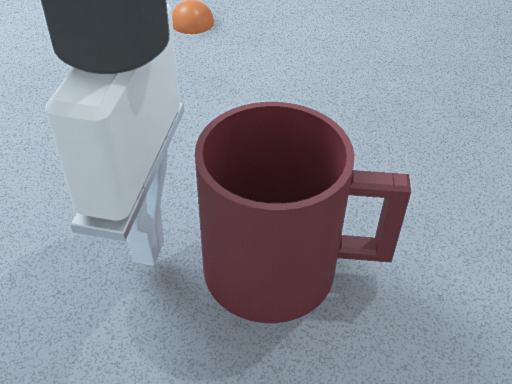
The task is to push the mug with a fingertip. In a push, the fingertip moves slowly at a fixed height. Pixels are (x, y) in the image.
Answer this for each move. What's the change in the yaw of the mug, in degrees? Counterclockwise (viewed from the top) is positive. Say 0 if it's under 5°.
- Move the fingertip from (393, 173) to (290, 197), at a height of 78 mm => -28
